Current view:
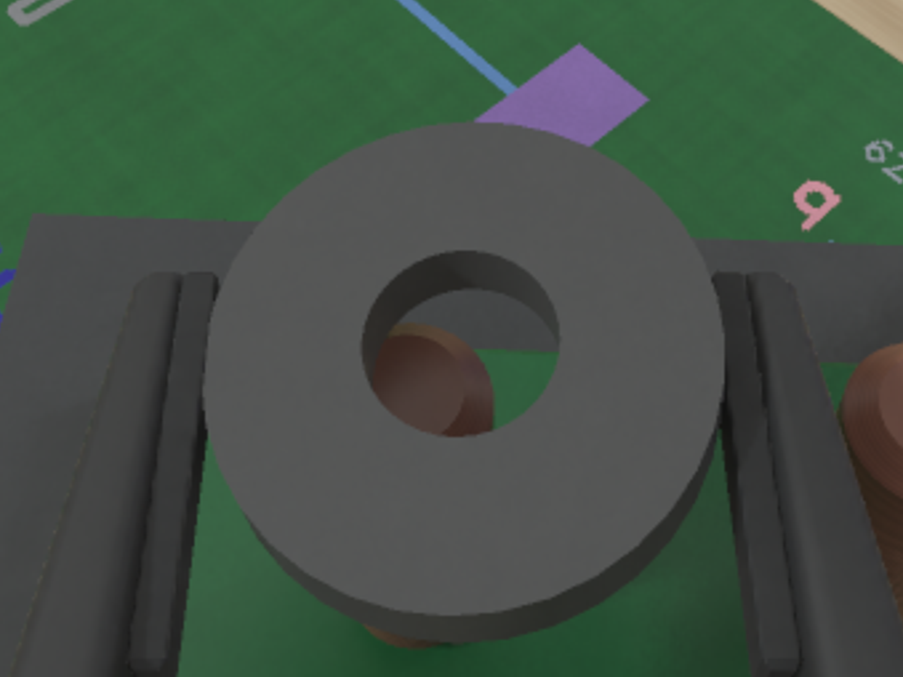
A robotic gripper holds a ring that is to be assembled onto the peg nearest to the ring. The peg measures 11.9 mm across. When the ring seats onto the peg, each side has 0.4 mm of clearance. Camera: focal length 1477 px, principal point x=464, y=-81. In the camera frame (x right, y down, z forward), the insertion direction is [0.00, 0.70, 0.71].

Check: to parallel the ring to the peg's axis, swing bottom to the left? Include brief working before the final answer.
Bottom at x=468, y=376
10 mm back along its center line: x=452, y=303
If it were straight, that would be at x=468, y=297
The difference has a component of 15.7 px to the left
At about 16.39 px/mm, that's 15.7 / 16.39 = 1.0 mm
Its rear end leans asin(1.0 / 10) = 6° that way, so its bottom points to the right
Answer: Yes
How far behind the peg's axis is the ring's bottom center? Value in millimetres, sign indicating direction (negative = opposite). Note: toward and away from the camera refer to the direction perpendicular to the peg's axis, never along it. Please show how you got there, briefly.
Bottom at x=468, y=376, peg at x=406, y=388
Gap along the axis ≈ 1.8 mm
Pushed straight on, it lands at x=467, y=389
Its miss has a component of 3.3 px toward the viewer
Scale that way ≈ 14.02 px/mm
Offset = 3.3 / 14.02 = 0.2 mm
Answer: -0.2
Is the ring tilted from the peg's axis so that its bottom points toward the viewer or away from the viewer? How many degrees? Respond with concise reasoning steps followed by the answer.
Bottom at x=468, y=376
10 mm back along its center line: x=452, y=303
If it were straight, that would be at x=468, y=297
The difference has a component of 5.2 px toward the viewer
At about 14.68 px/mm, that's 5.2 / 14.68 = 0.4 mm
Its rear end leans asin(0.4 / 10) = 2° that way, so its bottom points away from the viewer
Answer: Away, 2°
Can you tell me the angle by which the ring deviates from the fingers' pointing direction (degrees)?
88°
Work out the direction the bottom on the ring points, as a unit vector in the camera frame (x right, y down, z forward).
[0.09, 0.67, 0.74]
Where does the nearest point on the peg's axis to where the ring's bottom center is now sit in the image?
x=405, y=375
